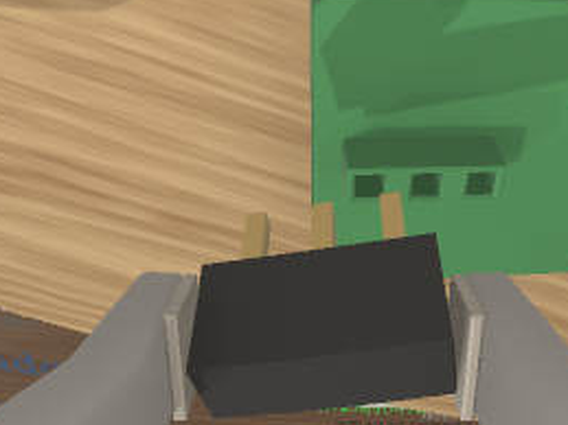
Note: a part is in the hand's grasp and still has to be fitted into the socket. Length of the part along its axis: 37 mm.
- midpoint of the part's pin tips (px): (323, 210)
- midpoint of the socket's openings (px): (426, 186)
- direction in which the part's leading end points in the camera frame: [0.00, -0.66, 0.75]
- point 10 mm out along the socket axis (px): (435, 218)
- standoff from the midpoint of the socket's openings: 17.3 mm
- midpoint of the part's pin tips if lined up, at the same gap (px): (441, 243)
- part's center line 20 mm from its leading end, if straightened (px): (330, 293)
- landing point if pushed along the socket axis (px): (319, 153)

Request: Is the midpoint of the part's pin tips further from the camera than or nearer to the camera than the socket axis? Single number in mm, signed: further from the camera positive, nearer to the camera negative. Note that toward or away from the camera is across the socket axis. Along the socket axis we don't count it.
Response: -13.1

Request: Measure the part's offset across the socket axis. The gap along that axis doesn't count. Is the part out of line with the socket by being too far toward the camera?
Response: Yes

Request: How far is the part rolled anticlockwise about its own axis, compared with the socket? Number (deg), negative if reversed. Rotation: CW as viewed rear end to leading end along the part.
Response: 11

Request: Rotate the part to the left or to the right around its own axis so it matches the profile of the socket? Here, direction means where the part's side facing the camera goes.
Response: right

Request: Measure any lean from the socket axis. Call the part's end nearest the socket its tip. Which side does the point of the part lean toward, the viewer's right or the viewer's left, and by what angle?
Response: The viewer's right, 3°

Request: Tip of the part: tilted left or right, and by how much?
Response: Right by 3°

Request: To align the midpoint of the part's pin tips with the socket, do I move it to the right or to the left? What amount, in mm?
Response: 20.3 mm right

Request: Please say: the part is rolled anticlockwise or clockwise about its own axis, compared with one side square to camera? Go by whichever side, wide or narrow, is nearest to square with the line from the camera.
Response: anticlockwise

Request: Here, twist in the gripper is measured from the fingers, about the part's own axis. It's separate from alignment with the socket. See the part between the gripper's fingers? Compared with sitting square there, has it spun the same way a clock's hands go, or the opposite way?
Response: It has spun the opposite way to a clock's hands, by 11°.

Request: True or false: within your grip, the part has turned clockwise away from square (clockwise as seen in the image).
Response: False

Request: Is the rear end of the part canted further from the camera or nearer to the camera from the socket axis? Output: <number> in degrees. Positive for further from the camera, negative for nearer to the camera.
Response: 0
